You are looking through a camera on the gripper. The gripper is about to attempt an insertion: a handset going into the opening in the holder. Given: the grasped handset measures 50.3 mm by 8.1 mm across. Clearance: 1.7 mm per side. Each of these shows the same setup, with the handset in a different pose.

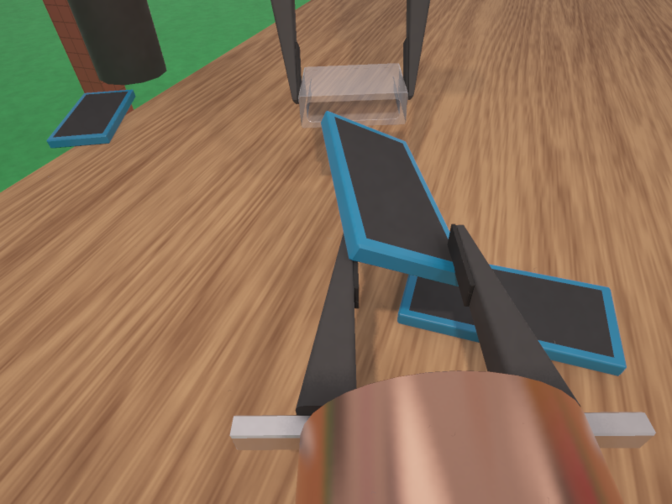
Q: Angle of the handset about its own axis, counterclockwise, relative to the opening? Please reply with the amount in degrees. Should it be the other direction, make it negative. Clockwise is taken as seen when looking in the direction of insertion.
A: -28

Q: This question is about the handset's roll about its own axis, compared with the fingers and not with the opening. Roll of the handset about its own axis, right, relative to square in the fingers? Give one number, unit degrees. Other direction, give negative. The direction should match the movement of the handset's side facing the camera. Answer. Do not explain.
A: 28

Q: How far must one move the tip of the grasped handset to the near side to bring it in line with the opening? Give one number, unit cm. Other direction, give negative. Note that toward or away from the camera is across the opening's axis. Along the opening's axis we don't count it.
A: 0.45

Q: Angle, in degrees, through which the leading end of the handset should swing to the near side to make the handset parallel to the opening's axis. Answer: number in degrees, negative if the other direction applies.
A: -2
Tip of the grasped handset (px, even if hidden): (364, 132)
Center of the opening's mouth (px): (353, 110)
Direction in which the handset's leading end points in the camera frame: [-0.12, -0.69, 0.71]
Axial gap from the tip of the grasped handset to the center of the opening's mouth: 1.87 cm

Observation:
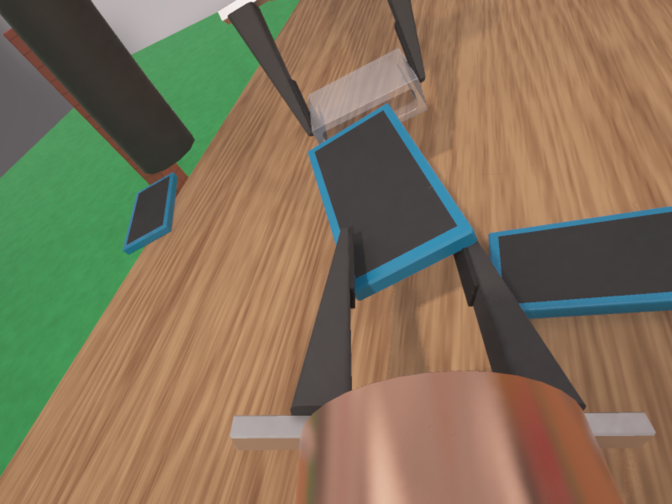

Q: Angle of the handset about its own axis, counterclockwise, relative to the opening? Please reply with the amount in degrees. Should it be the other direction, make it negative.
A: 3

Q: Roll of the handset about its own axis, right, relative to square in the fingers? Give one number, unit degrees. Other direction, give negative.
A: -26

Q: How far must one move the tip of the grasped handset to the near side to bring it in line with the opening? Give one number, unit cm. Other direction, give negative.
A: 0.17

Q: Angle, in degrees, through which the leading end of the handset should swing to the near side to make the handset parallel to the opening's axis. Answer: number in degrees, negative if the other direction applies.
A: -3
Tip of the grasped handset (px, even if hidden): (349, 132)
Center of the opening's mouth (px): (369, 120)
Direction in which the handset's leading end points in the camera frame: [-0.21, -0.69, 0.70]
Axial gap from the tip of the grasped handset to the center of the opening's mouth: 0.25 cm

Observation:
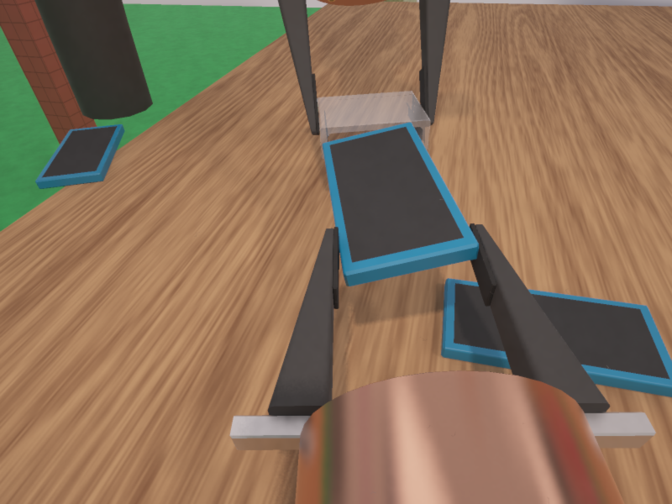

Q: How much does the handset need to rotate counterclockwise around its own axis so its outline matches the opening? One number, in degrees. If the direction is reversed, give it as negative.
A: -9

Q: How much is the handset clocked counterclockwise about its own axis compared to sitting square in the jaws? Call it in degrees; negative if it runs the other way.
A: 9

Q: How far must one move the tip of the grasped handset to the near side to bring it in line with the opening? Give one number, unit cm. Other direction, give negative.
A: -0.40

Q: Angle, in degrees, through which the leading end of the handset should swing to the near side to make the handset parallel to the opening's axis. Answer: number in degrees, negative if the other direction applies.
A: -2
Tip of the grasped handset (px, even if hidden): (367, 138)
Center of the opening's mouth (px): (375, 140)
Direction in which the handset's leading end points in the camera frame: [-0.10, -0.66, 0.74]
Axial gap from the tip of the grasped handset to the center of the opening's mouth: 0.26 cm

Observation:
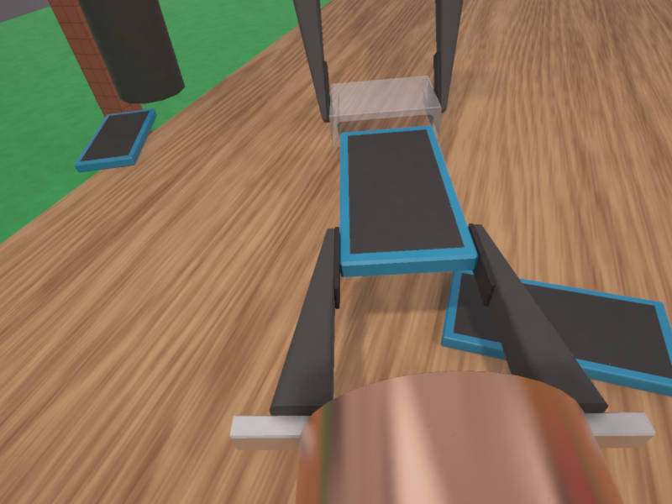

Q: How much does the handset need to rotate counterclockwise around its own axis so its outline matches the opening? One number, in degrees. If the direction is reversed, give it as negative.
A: 0

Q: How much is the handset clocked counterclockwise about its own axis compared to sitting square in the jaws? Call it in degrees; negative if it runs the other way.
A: 3

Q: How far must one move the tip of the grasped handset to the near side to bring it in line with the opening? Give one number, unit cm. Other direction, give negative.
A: 0.08

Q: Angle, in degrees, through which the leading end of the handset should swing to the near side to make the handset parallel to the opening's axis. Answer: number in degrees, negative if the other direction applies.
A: 0
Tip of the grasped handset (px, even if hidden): (386, 135)
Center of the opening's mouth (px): (385, 128)
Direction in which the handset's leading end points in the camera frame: [0.01, -0.68, 0.73]
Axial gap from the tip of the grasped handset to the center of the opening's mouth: 0.68 cm

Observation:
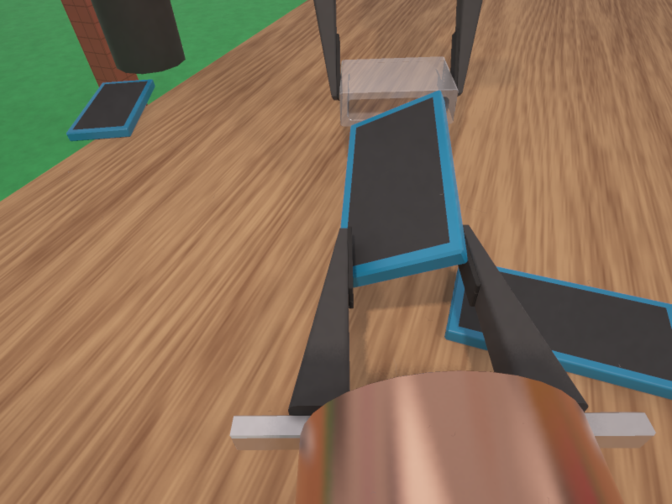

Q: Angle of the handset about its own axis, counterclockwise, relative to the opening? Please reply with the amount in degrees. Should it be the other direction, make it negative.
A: 25

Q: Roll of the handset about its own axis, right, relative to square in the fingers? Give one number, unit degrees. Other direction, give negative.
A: -25

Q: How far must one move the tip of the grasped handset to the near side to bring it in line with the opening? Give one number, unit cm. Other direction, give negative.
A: 0.03

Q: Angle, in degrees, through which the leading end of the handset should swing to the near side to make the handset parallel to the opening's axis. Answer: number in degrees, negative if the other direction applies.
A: -6
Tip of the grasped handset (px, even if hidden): (395, 113)
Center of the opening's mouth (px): (397, 108)
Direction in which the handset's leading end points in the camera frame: [0.08, -0.78, 0.62]
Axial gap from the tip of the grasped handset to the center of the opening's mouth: 0.44 cm
